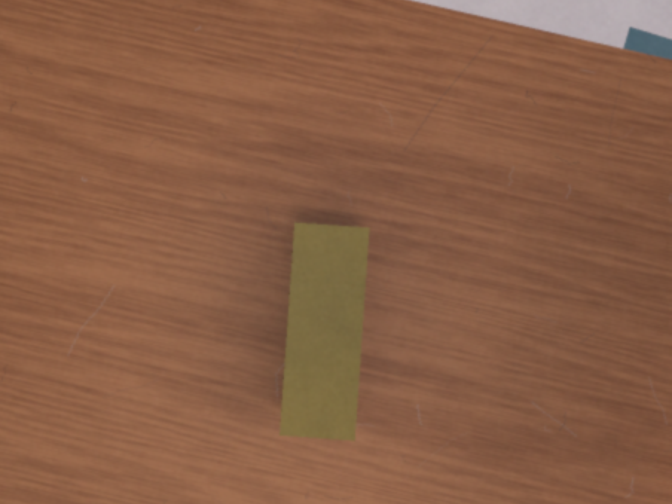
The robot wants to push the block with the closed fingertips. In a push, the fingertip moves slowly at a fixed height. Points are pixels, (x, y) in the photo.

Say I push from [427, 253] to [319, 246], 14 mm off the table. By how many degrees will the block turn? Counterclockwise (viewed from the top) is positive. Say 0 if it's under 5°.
31
